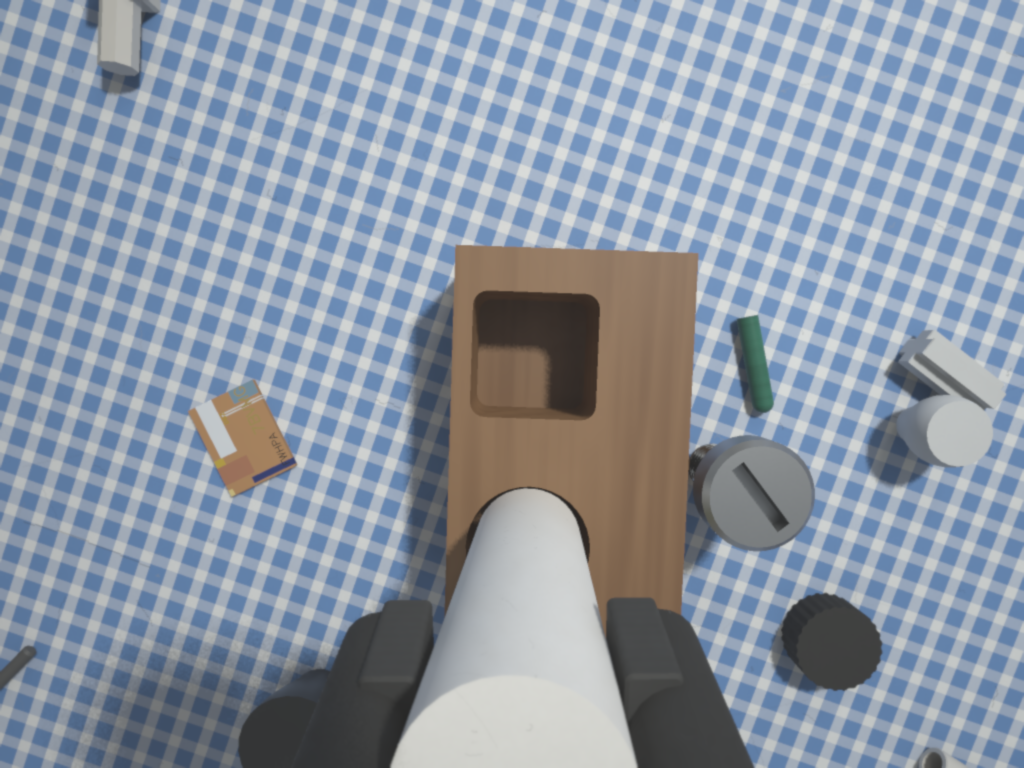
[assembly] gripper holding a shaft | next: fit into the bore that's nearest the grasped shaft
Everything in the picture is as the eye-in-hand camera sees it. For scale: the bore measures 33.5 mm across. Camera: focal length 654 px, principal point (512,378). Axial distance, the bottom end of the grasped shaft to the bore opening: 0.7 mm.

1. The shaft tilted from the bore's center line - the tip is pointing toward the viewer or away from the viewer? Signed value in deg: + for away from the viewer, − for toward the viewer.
1.5
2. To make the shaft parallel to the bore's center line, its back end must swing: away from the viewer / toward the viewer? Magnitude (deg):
away, 1.5°
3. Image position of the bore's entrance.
(527,548)
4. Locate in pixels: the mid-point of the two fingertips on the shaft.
(519,645)
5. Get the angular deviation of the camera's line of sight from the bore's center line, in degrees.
17.4°
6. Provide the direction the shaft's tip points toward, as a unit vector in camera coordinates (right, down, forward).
[0.04, -0.03, 1.00]
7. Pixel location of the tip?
(528,540)
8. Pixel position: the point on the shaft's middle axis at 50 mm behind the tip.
(524,611)
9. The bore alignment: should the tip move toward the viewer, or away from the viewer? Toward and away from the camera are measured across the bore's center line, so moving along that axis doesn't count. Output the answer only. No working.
away
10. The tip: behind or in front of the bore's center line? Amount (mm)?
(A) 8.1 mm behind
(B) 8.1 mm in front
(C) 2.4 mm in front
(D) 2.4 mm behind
C
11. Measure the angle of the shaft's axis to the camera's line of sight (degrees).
15.4°
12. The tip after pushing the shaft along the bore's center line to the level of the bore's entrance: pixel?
(528,539)
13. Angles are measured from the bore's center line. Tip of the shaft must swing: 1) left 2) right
1
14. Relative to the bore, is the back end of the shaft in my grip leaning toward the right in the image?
No
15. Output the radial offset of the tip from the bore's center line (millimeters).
2.4 mm
